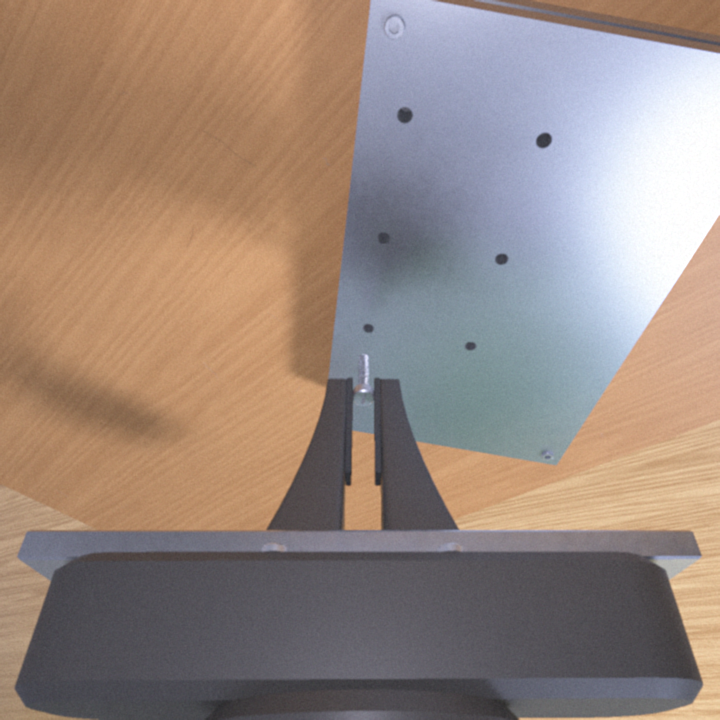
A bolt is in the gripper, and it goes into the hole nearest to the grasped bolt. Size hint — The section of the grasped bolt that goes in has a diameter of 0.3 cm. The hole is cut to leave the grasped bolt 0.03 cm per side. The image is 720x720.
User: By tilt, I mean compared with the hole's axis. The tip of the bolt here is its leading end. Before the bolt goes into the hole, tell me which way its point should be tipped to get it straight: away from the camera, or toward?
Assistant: Toward
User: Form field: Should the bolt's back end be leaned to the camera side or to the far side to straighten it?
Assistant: The back end should be leaned 8° to the far side.
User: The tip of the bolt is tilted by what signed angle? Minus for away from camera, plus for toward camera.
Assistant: -8°
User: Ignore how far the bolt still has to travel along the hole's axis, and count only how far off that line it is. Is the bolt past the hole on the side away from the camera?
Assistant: Yes
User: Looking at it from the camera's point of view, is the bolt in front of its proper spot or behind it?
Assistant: behind
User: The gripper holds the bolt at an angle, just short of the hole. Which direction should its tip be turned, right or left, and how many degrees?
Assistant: Right, 6 degrees
